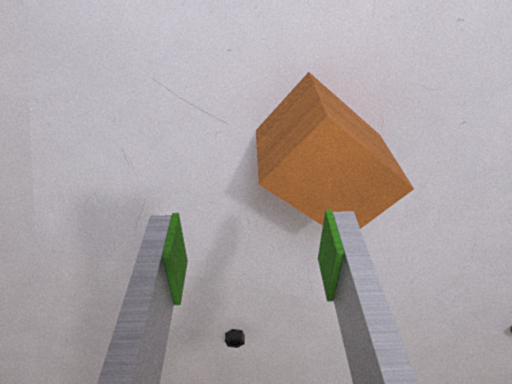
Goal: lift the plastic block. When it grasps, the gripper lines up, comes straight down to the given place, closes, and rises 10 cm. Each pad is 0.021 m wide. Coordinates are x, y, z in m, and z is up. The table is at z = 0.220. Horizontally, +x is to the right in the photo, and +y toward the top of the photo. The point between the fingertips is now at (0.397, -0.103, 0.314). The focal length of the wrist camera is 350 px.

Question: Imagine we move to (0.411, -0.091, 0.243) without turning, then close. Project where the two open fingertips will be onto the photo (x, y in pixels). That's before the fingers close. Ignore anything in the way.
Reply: (234, 104) and (328, 102)

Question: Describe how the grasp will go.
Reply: A finger hits the plastic block on the way in.
